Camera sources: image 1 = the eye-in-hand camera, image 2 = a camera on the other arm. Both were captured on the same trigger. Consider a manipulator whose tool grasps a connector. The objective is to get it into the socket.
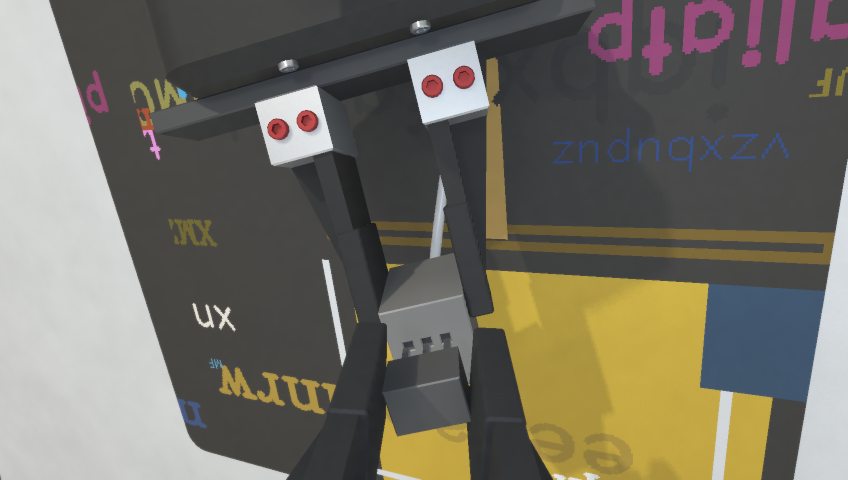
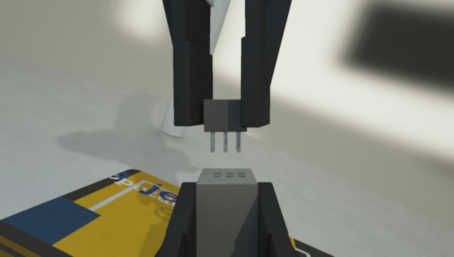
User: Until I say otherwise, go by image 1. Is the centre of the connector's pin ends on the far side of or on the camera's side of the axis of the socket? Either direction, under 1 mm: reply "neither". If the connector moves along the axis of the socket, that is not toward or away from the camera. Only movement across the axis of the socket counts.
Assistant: camera's side
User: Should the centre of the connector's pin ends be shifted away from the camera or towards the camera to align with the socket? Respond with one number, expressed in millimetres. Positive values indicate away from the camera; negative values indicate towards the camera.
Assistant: 5.3
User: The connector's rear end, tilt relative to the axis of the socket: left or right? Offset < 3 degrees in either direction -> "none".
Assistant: none
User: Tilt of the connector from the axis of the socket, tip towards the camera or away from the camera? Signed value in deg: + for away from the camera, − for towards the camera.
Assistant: 0
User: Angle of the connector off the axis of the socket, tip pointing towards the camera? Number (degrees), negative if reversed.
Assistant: 0
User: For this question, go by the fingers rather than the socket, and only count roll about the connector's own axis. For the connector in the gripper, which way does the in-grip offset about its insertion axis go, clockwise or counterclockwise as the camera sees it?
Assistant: counterclockwise
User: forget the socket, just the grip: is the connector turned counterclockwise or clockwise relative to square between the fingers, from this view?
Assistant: counterclockwise
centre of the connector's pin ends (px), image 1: [429, 354]
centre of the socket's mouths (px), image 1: [429, 350]
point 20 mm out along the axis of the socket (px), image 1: [427, 397]
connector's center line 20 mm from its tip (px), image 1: [427, 407]
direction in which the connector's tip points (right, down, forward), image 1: [0.03, -0.32, 0.95]
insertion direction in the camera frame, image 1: [0.03, -0.33, 0.94]
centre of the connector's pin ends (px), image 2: [225, 151]
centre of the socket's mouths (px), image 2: [229, 174]
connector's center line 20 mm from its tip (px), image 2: [225, 100]
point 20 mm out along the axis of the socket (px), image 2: [229, 126]
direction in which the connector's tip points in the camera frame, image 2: [0.00, 1.00, 0.06]
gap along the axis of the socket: 10.6 mm
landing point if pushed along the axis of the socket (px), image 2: [225, 177]
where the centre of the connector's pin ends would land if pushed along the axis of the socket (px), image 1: [430, 332]
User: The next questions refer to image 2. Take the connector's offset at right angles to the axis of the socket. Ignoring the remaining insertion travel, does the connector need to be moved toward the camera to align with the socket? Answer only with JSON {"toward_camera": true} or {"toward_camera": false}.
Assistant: {"toward_camera": false}
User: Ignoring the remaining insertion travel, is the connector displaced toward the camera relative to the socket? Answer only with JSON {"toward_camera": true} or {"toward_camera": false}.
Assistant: {"toward_camera": true}
